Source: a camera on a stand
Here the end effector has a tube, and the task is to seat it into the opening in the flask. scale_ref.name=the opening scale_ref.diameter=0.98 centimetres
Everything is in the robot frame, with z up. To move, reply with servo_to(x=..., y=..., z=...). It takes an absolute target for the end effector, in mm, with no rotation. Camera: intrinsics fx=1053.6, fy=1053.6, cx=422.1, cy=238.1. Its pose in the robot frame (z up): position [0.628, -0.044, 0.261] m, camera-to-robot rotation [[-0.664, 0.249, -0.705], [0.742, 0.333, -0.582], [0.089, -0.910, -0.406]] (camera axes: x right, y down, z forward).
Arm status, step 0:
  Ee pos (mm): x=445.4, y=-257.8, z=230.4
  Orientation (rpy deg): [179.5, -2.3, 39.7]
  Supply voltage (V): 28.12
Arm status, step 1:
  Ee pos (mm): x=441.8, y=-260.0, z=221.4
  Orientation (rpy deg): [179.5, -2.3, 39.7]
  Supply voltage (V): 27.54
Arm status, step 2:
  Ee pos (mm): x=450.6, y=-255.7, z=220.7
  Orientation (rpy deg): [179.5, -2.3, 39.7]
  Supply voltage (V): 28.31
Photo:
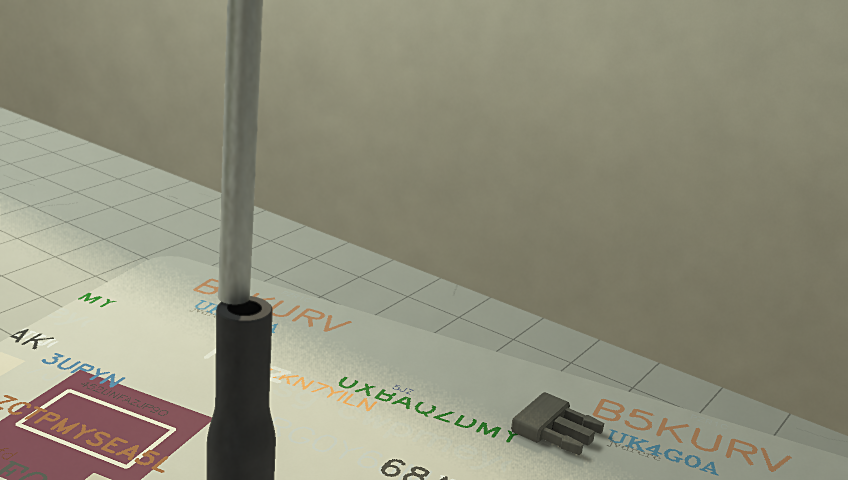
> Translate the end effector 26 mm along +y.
servo_to(x=450.6, y=-229.7, z=220.7)
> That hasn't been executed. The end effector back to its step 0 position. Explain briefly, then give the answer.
Now at x=450.6, y=-255.7, z=220.7
Move by x=-5.2, y=-2.1, z=9.7
x: 450.6 - 5.2 = 445.4
y: -255.7 - 2.1 = -257.8
z: 220.7 + 9.7 = 230.4
Answer: servo_to(x=445.4, y=-257.8, z=230.4)
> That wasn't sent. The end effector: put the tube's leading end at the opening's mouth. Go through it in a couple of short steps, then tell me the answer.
Now at x=450.6, y=-255.7, z=220.7
Move by x=1.2, y=6.3, z=-0.3
x: 450.6 + 1.2 = 451.8
y: -255.7 + 6.3 = -249.4
z: 220.7 - 0.3 = 220.4
Answer: servo_to(x=451.8, y=-249.4, z=220.4)
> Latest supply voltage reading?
28.31 V
